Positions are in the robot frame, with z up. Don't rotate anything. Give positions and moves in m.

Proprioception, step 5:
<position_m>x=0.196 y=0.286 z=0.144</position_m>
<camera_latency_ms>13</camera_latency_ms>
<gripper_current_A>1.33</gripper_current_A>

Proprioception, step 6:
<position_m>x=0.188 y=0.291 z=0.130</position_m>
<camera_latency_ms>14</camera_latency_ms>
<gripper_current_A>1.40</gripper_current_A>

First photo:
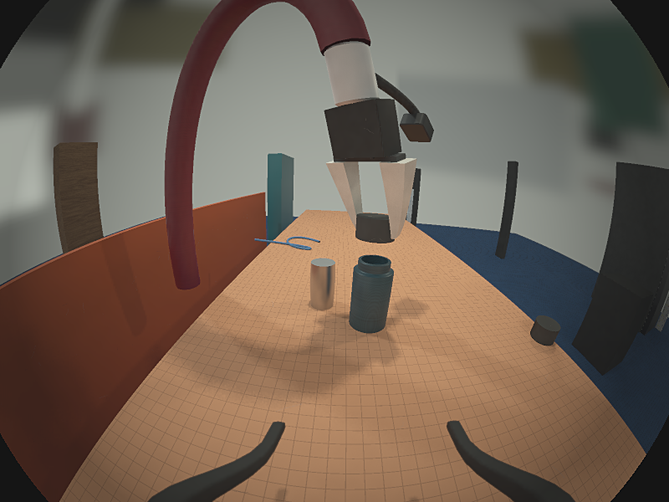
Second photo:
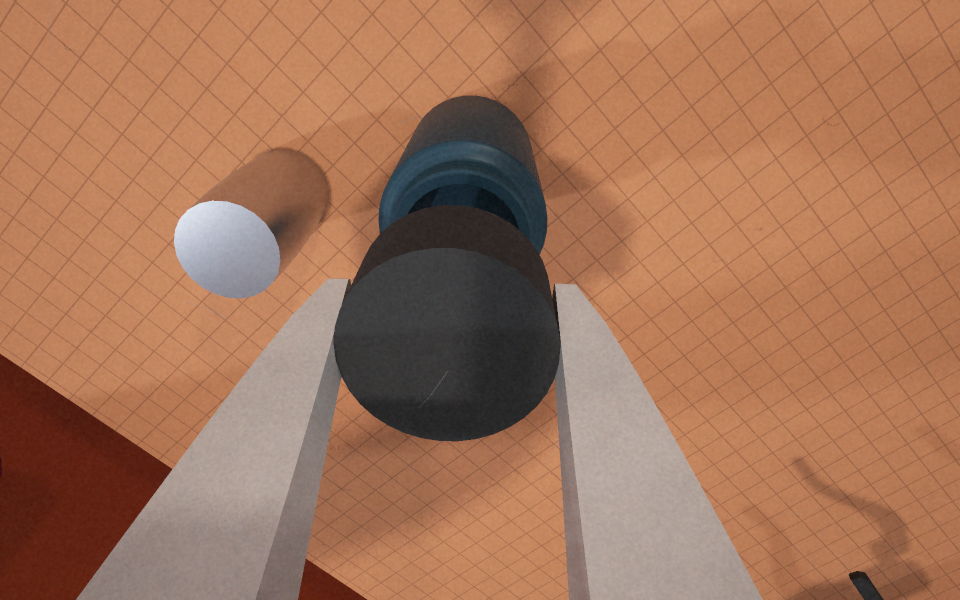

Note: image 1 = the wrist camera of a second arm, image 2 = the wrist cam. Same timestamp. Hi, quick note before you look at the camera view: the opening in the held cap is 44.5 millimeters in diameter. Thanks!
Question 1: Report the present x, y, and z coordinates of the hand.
x=0.188 y=0.291 z=0.130
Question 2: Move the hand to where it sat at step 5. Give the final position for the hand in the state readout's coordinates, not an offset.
x=0.196 y=0.286 z=0.144
